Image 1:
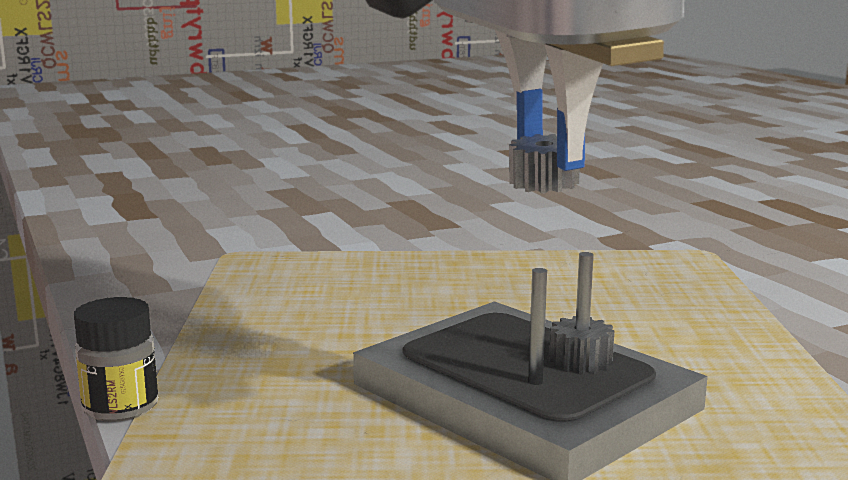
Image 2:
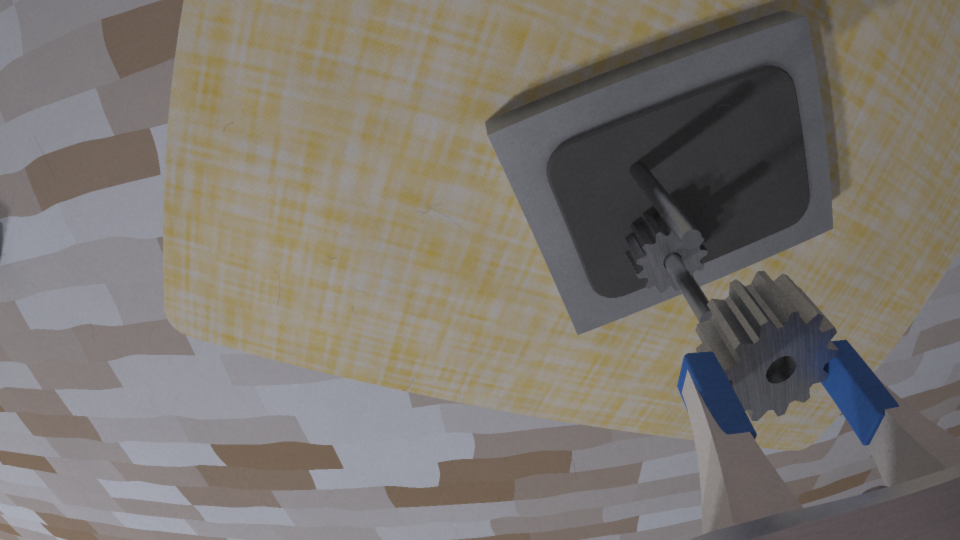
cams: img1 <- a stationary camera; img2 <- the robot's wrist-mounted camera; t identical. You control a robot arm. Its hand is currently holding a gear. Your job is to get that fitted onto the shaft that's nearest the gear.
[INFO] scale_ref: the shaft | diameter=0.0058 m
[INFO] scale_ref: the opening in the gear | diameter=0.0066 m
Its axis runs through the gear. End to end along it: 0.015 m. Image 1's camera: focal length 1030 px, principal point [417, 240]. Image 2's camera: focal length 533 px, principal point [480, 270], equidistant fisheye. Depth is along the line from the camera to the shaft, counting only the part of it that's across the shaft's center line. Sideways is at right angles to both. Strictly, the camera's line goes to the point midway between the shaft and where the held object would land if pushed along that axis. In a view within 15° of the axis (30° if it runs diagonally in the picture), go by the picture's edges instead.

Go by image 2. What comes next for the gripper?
Tilt the gear's rear end 5° farther from the camera, pivoting on its leading end. Shift the gear 1.1 mm closer to the camera. Then push it straight on.
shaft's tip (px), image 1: [539, 270]
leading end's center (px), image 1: [544, 181]
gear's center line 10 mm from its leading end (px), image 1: [544, 156]
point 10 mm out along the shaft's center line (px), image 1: [540, 245]
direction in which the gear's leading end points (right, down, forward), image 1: [0.05, 0.93, 0.37]
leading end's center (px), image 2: [751, 325]
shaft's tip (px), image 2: [691, 239]
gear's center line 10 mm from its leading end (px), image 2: [771, 354]
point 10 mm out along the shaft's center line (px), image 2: [706, 259]
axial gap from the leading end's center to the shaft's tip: 34.6 mm
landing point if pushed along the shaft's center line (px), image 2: [692, 242]
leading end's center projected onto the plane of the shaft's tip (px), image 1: [541, 269]
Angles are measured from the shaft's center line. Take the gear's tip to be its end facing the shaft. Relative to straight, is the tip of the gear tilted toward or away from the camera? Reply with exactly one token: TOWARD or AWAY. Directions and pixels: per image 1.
AWAY
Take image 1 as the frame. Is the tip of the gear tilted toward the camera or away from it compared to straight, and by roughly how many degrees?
Away from the camera, 5°
